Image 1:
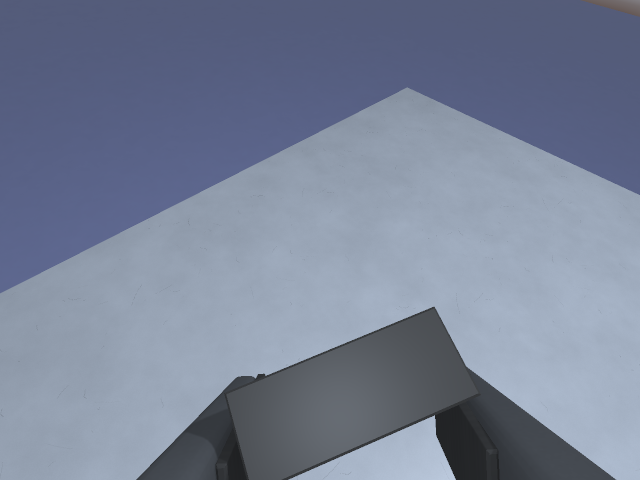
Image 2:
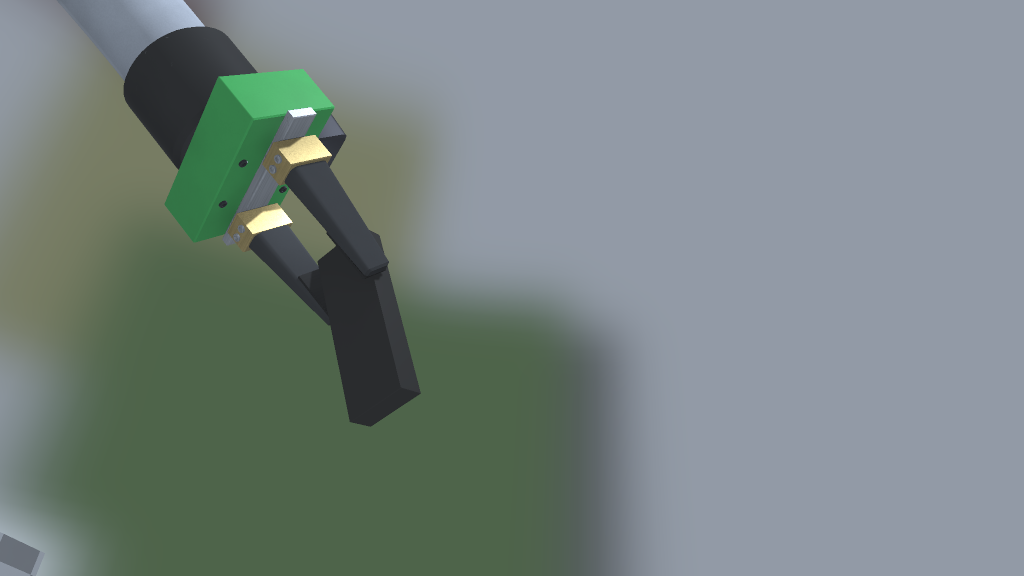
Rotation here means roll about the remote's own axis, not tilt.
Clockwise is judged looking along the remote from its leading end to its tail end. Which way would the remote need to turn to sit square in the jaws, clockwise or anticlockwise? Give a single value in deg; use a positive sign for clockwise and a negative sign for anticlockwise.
-18

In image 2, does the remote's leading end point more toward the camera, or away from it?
toward

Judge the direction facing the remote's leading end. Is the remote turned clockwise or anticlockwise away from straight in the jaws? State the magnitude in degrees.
clockwise, 18 deg
